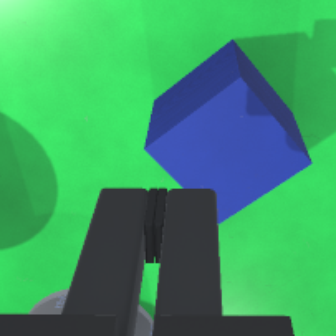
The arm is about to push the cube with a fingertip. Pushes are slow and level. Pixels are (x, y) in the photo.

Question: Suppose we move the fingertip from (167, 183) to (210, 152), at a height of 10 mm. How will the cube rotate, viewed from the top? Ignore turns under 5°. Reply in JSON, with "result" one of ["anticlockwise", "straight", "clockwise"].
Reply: {"result": "anticlockwise"}
